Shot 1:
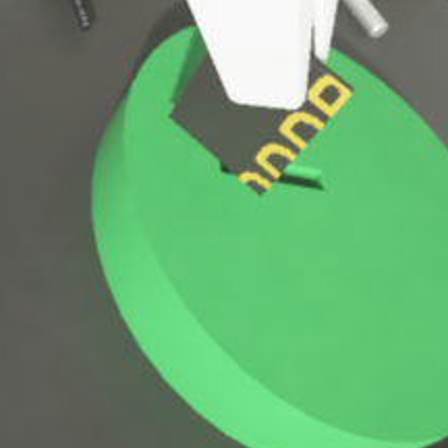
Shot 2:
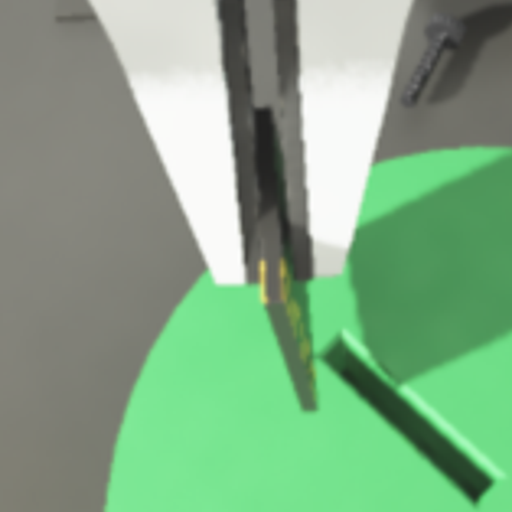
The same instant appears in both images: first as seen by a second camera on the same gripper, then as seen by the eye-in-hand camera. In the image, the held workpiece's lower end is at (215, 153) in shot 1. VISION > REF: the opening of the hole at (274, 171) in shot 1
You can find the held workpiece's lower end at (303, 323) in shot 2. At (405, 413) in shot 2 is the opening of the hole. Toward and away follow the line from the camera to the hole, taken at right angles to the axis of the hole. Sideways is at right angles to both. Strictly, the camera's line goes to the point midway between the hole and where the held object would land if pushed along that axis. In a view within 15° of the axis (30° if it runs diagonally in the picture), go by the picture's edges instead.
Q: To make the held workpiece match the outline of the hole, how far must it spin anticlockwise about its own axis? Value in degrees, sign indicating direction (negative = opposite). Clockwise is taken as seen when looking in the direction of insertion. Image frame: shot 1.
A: 41

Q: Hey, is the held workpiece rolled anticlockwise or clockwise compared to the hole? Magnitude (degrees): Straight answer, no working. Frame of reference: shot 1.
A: 41 degrees clockwise

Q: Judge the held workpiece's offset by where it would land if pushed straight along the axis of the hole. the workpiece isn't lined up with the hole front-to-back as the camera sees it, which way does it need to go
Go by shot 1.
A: back, away from the camera

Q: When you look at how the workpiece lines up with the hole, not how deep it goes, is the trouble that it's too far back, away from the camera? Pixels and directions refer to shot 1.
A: No

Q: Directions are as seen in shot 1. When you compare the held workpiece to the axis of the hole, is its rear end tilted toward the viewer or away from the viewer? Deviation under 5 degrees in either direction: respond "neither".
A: neither
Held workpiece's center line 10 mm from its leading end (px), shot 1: (237, 123)
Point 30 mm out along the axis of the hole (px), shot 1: (357, 83)
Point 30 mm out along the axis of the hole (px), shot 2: (414, 322)
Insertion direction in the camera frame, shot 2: [0.13, 0.54, 0.83]
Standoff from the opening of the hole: 3.9 mm
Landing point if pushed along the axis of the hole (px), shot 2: (305, 335)
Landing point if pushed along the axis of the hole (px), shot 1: (206, 164)

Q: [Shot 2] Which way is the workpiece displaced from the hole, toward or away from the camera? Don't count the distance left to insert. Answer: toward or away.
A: away
